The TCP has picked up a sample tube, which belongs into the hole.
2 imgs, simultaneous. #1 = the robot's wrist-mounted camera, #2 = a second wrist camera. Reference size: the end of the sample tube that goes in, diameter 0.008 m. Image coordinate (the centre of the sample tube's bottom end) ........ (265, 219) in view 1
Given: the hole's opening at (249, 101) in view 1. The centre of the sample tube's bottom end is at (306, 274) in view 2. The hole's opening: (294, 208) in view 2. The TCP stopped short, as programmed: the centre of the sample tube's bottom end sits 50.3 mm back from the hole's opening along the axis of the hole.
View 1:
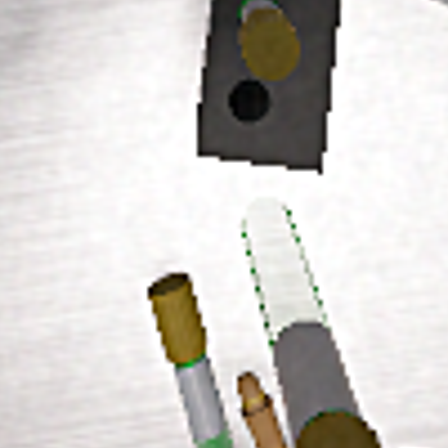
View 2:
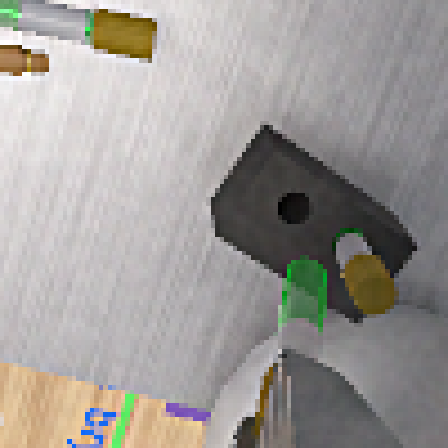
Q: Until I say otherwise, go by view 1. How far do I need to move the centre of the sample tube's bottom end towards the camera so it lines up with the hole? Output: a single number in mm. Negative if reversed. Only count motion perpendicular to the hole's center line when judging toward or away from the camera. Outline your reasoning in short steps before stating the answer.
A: View 1: tip at (265, 219), hole at (249, 101)
View 2: tip at (306, 274), hole at (294, 208)
Let g be the gap along the axis, d the offset away from view 1's camera, and s the offset to the right in view 1
s ≈ -0.7 mm
In view 1 it looks 17.0 mm out along the axis: 0.25 g + 0.97 d + 0.01 s = 17.0
In view 2 it looks 13.1 mm out along the axis: 0.33 g - 0.61 d + 0.72 s = 13.1
Solving: g = 49.9 mm, d = 4.7 mm
Final answer: 4.7
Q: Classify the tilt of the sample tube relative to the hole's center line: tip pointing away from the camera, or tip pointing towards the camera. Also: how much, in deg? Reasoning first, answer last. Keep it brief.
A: If it were straight, the sample tube would be seen about 20° from end-on
It's seen about 30° from end-on
Its tail end leans 30 - 20 = 10° away from the camera, so its tip points towards the camera
Final answer: 10 degrees towards
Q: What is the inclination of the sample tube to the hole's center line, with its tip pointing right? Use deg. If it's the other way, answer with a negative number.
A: -4
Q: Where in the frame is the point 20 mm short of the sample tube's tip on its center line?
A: (289, 301)
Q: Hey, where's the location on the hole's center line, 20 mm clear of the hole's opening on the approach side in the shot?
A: (254, 130)
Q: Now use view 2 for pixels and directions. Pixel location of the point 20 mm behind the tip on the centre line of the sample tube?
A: (301, 316)
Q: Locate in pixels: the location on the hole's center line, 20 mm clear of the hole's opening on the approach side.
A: (305, 234)
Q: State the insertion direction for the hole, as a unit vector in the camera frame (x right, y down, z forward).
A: [-0.22, -0.42, 0.88]
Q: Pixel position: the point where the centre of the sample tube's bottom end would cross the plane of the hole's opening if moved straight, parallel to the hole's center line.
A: (277, 200)
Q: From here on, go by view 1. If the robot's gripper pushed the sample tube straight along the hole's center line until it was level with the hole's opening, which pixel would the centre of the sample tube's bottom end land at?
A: (249, 124)
